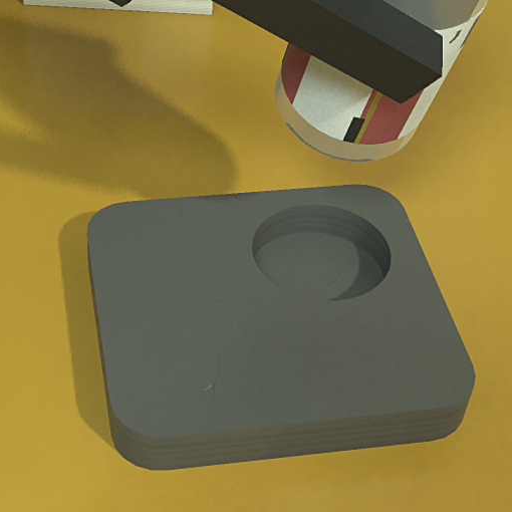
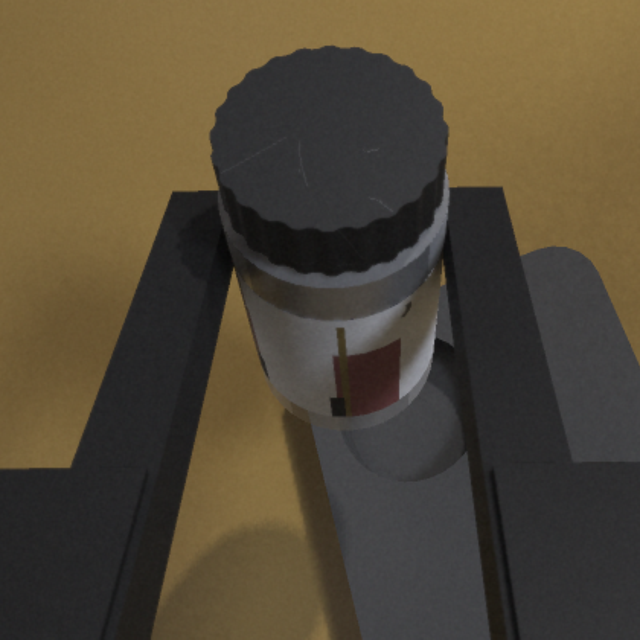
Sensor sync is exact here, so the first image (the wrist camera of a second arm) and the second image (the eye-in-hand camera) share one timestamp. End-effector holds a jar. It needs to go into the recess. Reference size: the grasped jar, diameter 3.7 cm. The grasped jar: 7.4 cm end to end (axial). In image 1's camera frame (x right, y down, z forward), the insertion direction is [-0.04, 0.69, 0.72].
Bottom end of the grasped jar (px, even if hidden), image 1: (345, 104)
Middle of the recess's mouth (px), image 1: (321, 250)
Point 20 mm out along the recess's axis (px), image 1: (330, 196)
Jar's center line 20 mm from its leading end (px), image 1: (368, 52)
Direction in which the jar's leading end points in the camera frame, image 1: [-0.15, 0.45, 0.88]
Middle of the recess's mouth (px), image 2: (408, 405)
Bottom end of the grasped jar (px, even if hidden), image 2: (346, 351)
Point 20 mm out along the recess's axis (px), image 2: (387, 386)
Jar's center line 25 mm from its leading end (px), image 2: (342, 295)
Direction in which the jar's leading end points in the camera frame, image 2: [0.02, 0.55, 0.83]
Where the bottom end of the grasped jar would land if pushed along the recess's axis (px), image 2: (406, 405)
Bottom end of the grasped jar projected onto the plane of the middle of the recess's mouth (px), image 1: (321, 249)
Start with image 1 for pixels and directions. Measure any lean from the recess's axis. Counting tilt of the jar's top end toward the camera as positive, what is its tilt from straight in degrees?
16°
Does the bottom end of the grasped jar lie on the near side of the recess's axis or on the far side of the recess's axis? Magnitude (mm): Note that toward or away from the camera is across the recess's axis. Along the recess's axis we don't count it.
0.6 mm to the far side
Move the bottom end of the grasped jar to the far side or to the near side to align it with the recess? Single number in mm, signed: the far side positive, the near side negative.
-0.6
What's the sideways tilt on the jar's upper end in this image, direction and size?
Right, 10°
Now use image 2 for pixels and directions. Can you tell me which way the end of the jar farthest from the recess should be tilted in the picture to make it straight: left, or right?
Left
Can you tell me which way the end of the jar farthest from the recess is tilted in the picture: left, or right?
Right
